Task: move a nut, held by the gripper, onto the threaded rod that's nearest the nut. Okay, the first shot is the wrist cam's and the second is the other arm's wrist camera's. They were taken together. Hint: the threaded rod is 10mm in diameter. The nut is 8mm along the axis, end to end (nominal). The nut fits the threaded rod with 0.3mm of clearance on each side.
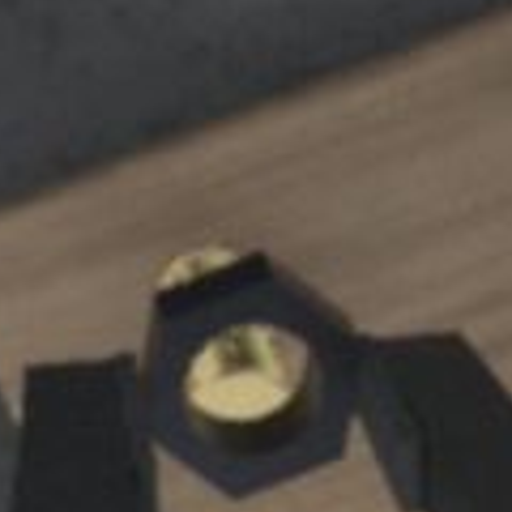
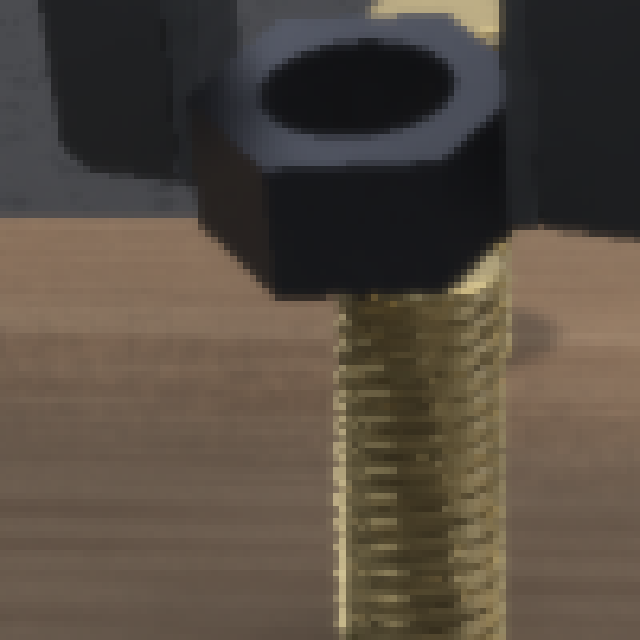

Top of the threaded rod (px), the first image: (239, 419)
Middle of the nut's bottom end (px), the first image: (241, 357)
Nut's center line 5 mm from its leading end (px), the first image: (249, 377)
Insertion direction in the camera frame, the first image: [-0.01, -0.32, 0.95]
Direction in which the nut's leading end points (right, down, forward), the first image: [0.01, -0.16, 0.99]
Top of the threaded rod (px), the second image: (419, 261)
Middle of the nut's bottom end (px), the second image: (367, 222)
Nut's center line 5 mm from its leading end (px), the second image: (361, 144)
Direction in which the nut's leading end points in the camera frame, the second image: [0.15, 0.83, 0.54]
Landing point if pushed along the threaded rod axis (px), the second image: (368, 325)
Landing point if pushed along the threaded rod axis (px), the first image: (232, 322)
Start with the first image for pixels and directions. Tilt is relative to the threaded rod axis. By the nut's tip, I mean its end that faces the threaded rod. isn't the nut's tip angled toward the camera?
no
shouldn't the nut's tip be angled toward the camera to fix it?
yes
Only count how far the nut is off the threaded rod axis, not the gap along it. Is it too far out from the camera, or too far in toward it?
Too far in toward the camera, 9.3 mm.
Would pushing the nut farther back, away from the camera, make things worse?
No
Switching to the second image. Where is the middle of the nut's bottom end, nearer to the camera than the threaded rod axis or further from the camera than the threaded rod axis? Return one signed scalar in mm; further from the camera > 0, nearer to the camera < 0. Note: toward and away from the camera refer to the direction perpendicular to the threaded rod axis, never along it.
-9.0
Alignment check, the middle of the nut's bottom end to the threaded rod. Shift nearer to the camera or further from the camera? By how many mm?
9.0 mm further
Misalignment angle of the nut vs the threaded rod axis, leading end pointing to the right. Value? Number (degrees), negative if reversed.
3
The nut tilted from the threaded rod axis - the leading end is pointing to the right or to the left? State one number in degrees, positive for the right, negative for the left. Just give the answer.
3
